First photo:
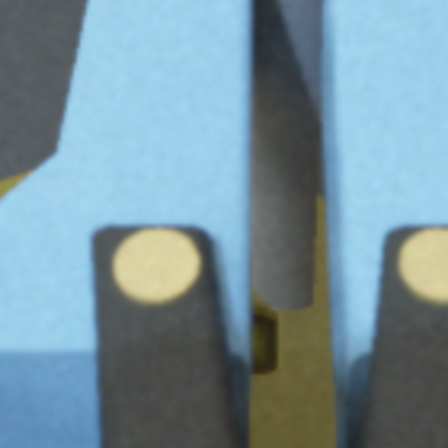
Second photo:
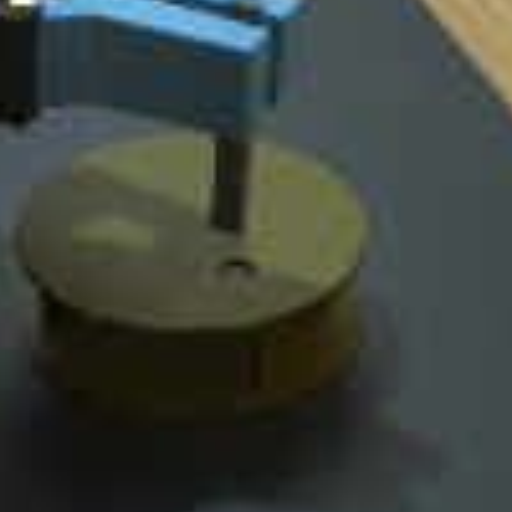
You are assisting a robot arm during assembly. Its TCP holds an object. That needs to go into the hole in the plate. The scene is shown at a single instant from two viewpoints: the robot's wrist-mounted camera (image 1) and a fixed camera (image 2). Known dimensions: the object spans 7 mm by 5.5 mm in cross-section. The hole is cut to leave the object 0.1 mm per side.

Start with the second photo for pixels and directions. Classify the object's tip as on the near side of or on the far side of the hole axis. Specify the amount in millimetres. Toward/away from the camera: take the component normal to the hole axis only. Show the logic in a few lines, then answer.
The second photo: tip at x=227, y=227, hole at x=236, y=269
The first photo: tip at x=290, y=277, hole at x=256, y=337
Let g be the gap along the axis, d the offset away from the second photo's camera, and s the offset to the right in the second photo
s ≈ -1.8 mm
In the second photo it looks 8.3 mm out along the axis: 0.82 g + 0.57 d = 8.3
In the first photo it looks 2.5 mm across the axis (right is positive): -0.86 d - 0.51 s = 2.5
Solving: g = 11.4 mm, d = -1.8 mm
So: 1.8 mm to the near side
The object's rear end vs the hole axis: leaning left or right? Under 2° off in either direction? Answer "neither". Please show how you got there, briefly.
Tip at x=227, y=227
30 mm back along its center line: x=237, y=95
If it were straight, that would be at x=227, y=98
The difference has a component of 10.3 px right
At about 5.2 px/mm, that's 10.3 / 5.2 = 2.0 mm
Its rear end leans asin(2.0 / 30) = 4° that way, so its tip points left
So: Right
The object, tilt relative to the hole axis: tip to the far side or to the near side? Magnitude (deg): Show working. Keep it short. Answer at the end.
Tip at x=227, y=227
30 mm back along its center line: x=237, y=95
If it were straight, that would be at x=227, y=98
The difference has a component of 3.4 px to the far side
At about 2.75 px/mm, that's 3.4 / 2.75 = 1.2 mm
Its rear end leans asin(1.2 / 30) = 2° that way, so its tip points to the near side
So: 2° to the near side
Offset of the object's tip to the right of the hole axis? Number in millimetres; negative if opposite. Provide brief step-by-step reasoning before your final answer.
Tip at x=227, y=227, hole at x=236, y=269
Gap along the axis ≈ 11.4 mm
Pushed straight in, it lands at x=227, y=275
Its miss has a component of 8.9 px left
Scale that way ≈ 5.0 px/mm
Offset = 8.9 / 5.0 = 1.8 mm
So: -1.8
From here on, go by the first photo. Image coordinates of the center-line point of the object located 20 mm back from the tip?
x=293, y=129
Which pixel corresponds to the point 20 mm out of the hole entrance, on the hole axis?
x=270, y=210
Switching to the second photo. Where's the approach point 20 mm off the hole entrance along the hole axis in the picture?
x=236, y=186
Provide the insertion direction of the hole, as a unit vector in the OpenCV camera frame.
[0.01, 0.79, 0.61]
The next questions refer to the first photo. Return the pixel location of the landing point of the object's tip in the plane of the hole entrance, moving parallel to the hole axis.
x=281, y=346
